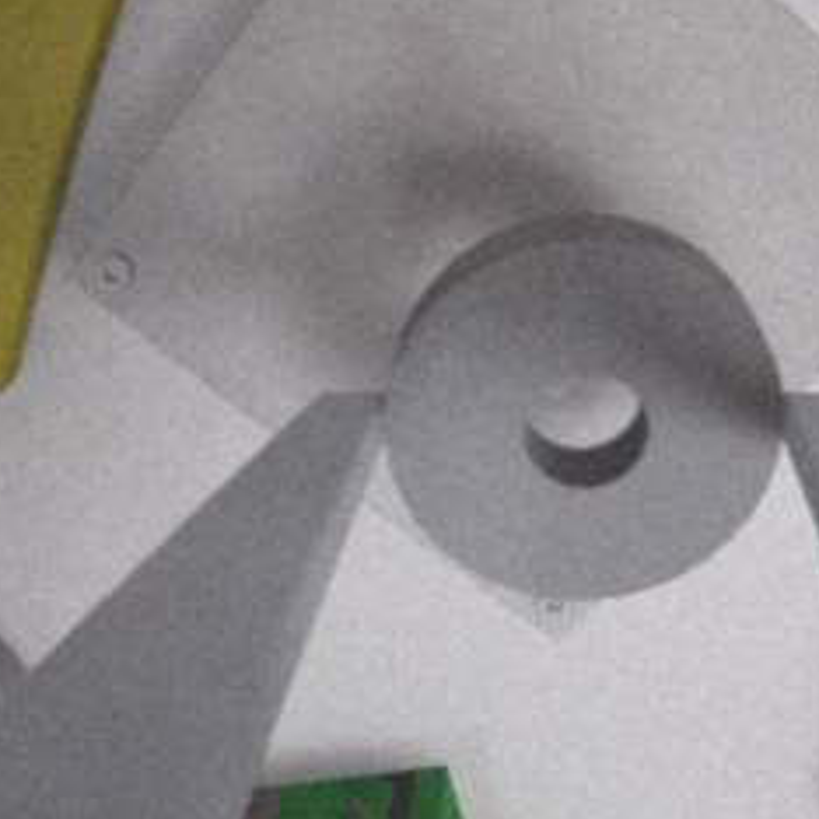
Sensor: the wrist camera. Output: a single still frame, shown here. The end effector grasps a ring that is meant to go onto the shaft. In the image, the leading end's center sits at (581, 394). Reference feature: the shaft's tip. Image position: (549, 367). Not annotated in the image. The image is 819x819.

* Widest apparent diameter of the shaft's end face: 59 px
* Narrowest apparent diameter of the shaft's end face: 55 px
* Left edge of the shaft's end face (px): (519, 367)
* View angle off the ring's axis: 25 degrees
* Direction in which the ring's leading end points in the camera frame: [-0.06, -0.44, 0.90]
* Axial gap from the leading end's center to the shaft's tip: 8.8 mm
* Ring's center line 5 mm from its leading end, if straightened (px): (581, 411)
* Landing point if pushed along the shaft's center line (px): (579, 366)
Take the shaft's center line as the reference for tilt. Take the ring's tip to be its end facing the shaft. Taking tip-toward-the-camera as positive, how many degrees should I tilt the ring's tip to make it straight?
-4 degrees
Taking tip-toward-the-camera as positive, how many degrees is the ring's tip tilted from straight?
4 degrees
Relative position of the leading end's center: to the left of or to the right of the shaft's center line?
Right
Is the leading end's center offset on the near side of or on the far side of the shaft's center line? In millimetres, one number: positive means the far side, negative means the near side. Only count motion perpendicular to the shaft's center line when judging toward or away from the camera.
0.0
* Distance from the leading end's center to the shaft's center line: 3.5 mm
